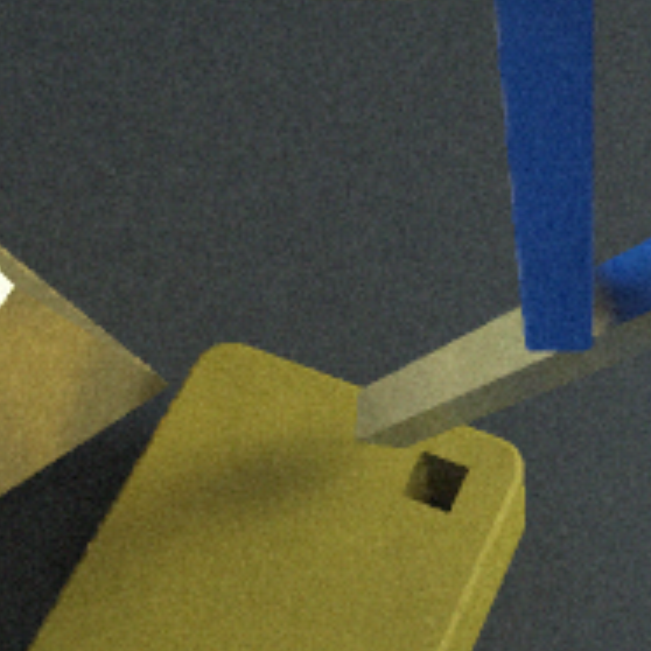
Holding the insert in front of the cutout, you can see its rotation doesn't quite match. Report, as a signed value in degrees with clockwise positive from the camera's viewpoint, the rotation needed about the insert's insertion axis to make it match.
+23 degrees
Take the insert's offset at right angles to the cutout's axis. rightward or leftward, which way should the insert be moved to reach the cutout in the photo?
rightward
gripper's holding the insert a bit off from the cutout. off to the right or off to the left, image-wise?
to the left
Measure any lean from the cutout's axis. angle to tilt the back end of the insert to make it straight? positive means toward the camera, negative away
-20°
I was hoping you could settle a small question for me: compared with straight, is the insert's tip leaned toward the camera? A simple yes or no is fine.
No
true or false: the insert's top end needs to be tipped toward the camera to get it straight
false
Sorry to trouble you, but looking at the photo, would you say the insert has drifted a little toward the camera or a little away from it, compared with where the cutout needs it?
away
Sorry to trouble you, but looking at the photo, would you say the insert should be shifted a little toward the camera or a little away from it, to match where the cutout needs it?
toward
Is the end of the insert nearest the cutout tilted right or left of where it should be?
left
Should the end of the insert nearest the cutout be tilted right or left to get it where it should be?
right
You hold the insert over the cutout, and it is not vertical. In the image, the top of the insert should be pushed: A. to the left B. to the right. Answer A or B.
A
